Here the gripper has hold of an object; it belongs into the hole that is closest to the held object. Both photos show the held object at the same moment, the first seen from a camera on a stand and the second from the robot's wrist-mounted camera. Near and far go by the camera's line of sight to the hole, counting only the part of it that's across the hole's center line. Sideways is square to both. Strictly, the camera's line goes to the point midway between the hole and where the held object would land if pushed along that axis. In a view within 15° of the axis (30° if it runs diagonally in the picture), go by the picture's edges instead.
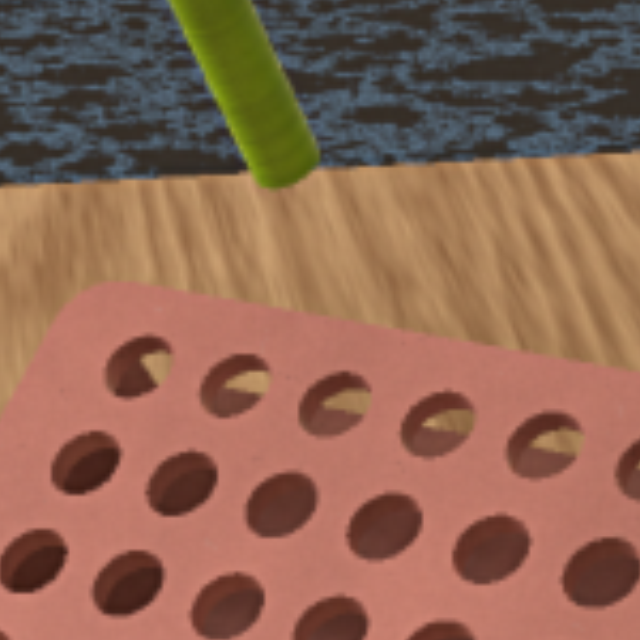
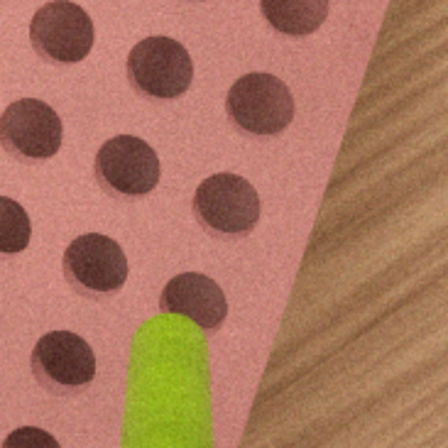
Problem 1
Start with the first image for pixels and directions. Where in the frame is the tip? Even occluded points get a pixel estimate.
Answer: (286, 164)
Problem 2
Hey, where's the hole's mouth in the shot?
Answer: (437, 424)
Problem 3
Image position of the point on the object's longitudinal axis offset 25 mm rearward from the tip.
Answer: (224, 31)
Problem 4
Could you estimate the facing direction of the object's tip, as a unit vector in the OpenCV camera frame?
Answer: [0.40, 0.63, 0.67]
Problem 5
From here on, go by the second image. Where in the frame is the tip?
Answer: (169, 352)
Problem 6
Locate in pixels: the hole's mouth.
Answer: (226, 207)
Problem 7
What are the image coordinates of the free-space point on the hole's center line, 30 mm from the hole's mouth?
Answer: (199, 263)
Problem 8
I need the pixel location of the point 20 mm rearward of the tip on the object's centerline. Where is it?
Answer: (167, 424)
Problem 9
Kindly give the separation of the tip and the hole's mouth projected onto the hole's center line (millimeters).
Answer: 63.7 mm
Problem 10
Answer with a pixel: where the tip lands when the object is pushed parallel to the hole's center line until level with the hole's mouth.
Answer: (235, 207)
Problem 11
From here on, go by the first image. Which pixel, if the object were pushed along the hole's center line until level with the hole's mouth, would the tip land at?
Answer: (438, 416)
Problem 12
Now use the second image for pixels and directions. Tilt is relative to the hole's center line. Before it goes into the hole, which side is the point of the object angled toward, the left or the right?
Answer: It's angled toward the left.
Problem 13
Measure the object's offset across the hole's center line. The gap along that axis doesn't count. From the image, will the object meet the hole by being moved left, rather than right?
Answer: Yes
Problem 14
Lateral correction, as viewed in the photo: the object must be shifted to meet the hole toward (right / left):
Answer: Left
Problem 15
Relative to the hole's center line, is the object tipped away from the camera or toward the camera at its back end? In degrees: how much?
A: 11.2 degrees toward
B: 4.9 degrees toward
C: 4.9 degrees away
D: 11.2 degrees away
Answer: B
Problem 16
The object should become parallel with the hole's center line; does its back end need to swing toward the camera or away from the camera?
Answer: Away
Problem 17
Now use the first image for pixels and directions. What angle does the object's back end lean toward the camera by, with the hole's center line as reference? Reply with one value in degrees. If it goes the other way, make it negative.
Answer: -9.0
